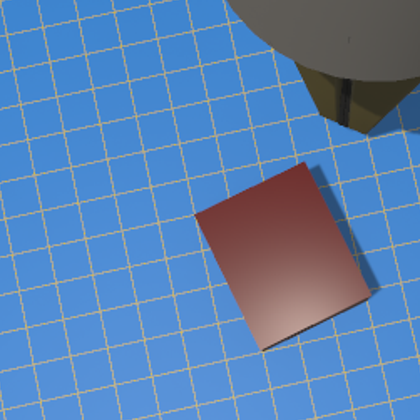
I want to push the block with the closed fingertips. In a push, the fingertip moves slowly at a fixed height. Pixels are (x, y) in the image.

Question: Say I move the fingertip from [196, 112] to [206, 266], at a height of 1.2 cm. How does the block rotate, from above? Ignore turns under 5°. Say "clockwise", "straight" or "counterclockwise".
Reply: counterclockwise
